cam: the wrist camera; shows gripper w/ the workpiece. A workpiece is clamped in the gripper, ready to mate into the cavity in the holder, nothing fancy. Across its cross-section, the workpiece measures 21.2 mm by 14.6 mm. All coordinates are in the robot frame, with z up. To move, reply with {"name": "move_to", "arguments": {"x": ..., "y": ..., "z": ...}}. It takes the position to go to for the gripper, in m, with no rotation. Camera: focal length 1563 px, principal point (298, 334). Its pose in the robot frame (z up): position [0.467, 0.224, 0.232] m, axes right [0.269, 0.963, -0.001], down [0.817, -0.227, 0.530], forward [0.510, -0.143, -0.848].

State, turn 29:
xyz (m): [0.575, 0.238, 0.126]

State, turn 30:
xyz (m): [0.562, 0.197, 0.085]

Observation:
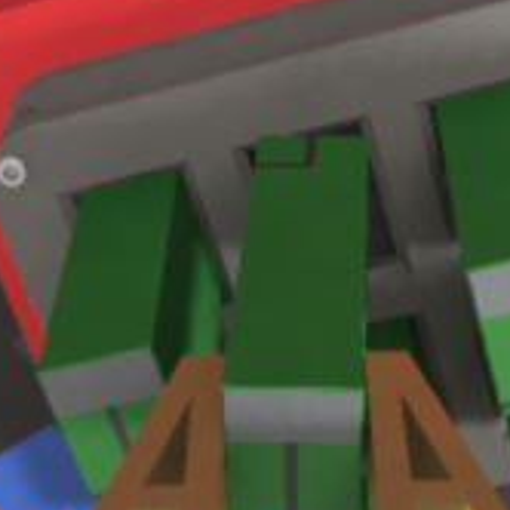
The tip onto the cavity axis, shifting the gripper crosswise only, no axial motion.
{"name": "move_to", "arguments": {"x": 0.568, "y": 0.197, "z": 0.085}}
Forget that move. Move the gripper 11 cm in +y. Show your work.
Now at [0.562, 0.197, 0.085]
Move by [0.000, 0.110, 0.000]
x: 0.562 + 0.000 = 0.562
y: 0.197 + 0.110 = 0.307
z: 0.085 + 0.000 = 0.085
So: {"name": "move_to", "arguments": {"x": 0.562, "y": 0.307, "z": 0.085}}
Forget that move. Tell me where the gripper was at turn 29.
[0.575, 0.238, 0.126]
